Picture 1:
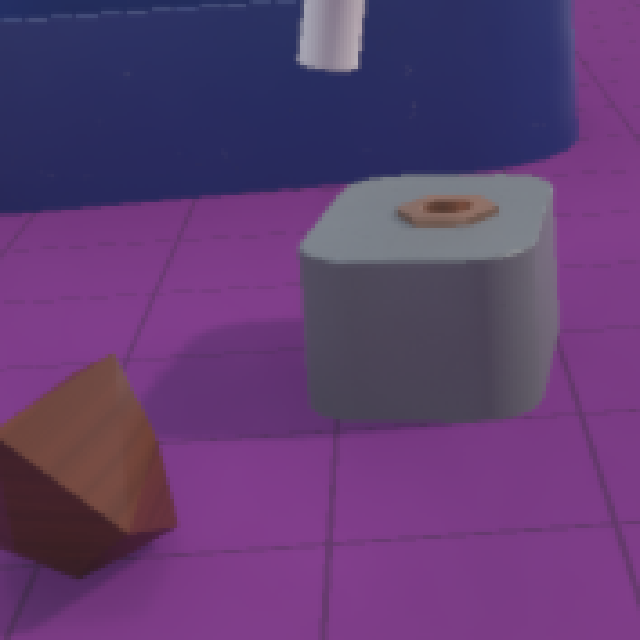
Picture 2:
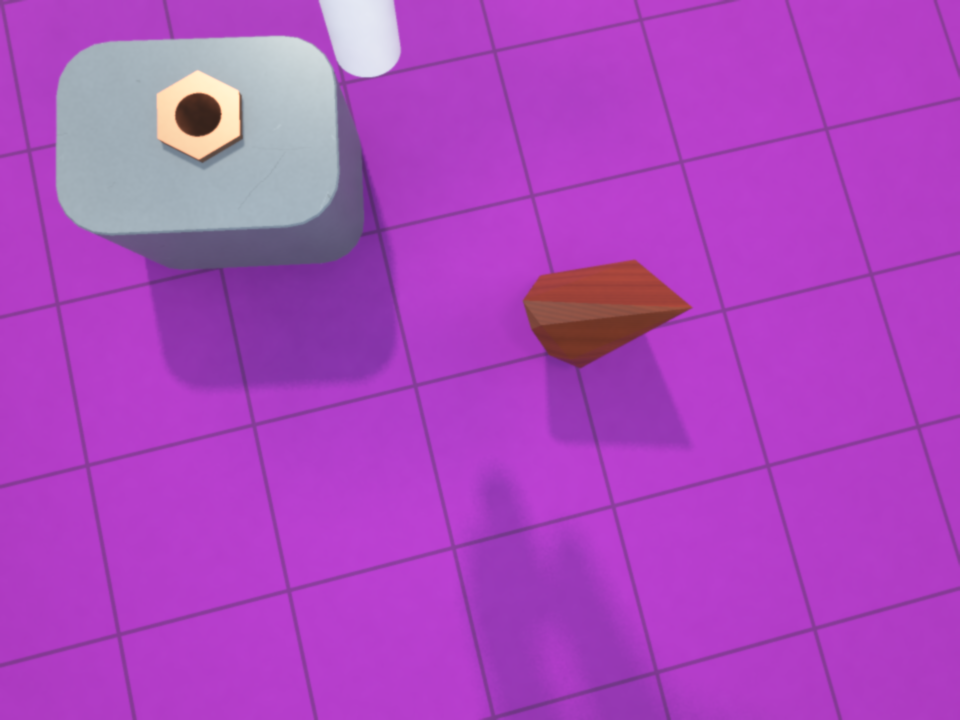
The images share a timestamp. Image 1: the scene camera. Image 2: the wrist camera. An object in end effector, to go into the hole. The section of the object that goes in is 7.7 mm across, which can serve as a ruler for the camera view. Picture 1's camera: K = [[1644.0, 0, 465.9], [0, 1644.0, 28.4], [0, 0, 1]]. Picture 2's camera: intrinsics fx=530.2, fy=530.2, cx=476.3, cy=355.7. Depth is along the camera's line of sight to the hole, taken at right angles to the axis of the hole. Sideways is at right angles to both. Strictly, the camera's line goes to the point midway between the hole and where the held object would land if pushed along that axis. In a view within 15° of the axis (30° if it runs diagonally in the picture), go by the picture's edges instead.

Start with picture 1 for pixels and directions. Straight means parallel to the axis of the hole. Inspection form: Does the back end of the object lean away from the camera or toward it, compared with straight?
The back end leans 2° toward the camera.
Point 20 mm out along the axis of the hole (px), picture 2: [124, 33]
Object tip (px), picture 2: [367, 49]
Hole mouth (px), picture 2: [198, 114]
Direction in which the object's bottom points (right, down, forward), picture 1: [-0.12, 0.98, 0.18]
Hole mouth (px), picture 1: [447, 206]
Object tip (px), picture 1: [327, 63]

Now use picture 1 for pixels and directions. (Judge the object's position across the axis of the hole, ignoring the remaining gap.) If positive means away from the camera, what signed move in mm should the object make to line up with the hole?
+31.1 mm
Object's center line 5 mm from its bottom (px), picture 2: [359, 12]
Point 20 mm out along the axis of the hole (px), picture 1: [440, 78]

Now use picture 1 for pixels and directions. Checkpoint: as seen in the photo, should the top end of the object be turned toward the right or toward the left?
left

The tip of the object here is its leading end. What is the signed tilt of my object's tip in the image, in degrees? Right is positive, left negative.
-9°
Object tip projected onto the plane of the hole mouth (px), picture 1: [341, 274]
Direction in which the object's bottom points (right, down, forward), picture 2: [-0.02, 0.25, 0.97]
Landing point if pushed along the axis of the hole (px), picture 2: [397, 160]
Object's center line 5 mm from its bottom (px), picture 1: [331, 26]

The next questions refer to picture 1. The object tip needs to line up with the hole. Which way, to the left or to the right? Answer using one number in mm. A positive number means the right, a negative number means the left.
15.7

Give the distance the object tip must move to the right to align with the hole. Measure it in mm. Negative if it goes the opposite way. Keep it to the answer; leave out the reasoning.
15.7
